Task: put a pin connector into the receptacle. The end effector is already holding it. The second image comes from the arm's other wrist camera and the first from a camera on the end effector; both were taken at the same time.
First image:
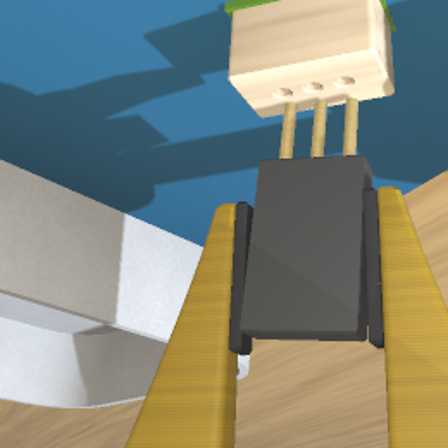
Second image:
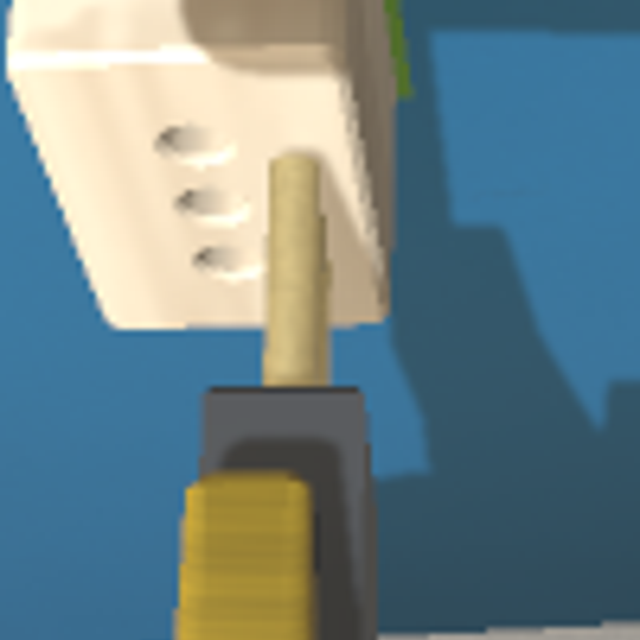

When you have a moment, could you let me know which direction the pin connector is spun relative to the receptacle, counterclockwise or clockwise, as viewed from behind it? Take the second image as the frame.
Clockwise

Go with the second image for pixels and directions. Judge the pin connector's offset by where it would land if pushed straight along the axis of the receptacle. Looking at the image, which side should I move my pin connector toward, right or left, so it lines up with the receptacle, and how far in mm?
Left, 3.8 mm

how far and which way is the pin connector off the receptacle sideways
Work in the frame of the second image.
3.8 mm right

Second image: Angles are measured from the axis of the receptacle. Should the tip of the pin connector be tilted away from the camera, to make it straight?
Yes

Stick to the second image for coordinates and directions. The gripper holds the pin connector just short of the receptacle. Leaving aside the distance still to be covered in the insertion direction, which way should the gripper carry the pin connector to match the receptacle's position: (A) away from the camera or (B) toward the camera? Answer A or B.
A
